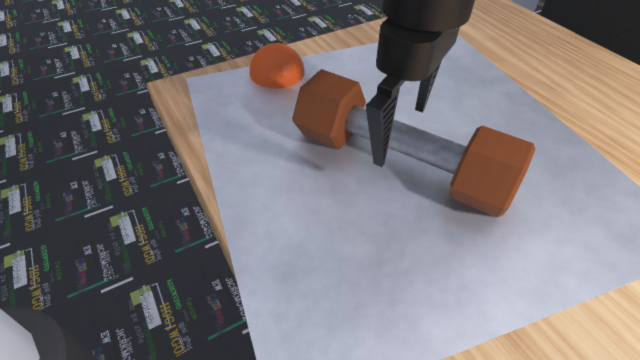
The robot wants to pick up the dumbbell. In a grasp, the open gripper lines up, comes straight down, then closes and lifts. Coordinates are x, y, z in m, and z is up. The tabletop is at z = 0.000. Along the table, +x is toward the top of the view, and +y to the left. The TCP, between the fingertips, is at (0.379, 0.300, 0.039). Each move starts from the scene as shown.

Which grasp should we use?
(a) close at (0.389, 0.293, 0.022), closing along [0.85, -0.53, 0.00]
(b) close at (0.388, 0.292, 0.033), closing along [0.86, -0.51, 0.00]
(a)

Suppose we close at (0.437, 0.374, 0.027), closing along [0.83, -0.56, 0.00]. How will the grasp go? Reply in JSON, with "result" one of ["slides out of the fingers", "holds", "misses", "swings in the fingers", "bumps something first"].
{"result": "slides out of the fingers"}

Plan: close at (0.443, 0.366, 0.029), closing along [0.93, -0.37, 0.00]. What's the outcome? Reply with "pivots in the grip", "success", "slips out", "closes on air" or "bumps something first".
bumps something first

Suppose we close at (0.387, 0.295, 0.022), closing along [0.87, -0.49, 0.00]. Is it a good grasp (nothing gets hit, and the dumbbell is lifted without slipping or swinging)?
Yes.

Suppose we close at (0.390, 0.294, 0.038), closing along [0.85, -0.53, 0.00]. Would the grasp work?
No

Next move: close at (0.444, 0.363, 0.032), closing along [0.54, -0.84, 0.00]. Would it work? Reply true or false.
false
